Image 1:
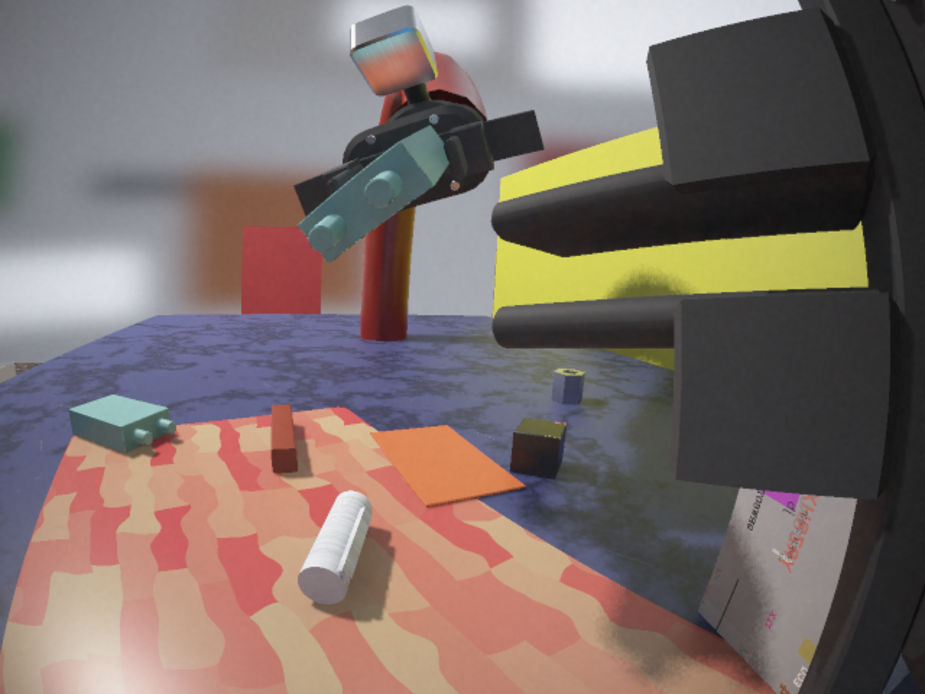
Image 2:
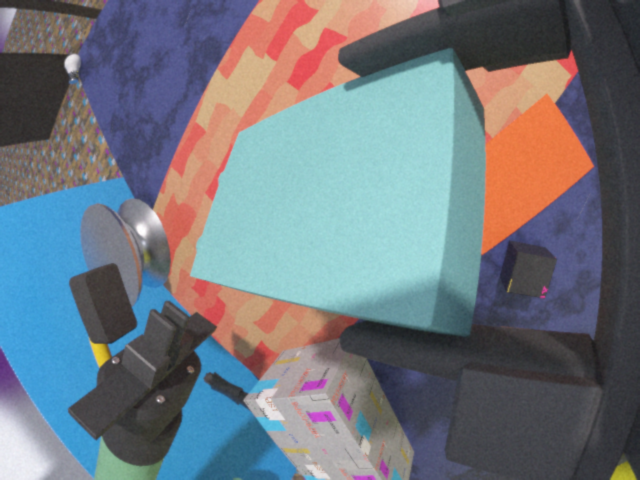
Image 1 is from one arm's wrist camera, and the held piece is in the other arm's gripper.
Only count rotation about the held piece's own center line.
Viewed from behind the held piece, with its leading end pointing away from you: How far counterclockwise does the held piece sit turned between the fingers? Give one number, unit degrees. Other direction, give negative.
-19
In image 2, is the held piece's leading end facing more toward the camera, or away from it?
Away
